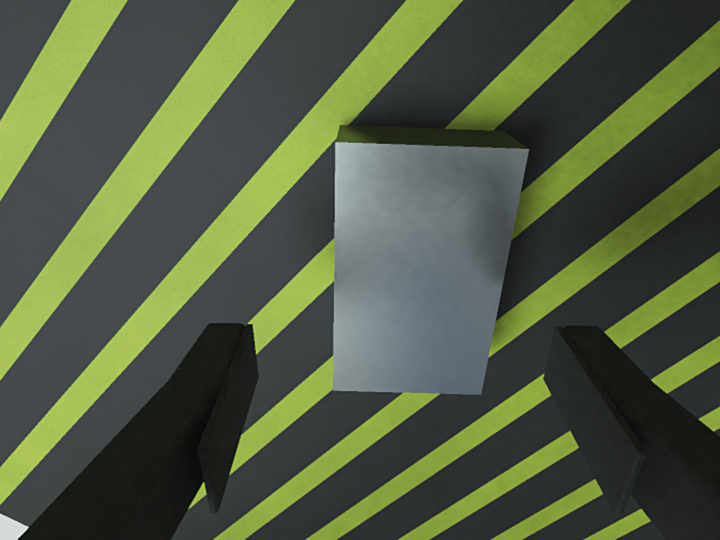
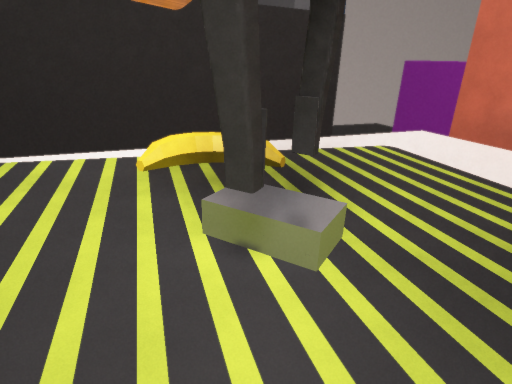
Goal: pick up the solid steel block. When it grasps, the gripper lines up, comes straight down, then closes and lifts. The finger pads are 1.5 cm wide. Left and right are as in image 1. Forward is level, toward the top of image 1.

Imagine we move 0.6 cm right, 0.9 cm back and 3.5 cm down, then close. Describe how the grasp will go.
It's held firmly, and lifts cleanly.

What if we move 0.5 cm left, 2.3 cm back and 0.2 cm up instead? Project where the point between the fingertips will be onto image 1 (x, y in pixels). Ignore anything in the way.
(380, 431)

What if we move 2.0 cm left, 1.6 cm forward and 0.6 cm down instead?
(317, 278)

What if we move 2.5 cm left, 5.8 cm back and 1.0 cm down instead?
(309, 486)

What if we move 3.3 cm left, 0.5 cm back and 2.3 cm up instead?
(241, 443)

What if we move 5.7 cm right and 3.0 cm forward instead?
(689, 234)

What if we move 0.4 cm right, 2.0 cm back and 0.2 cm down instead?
(414, 410)
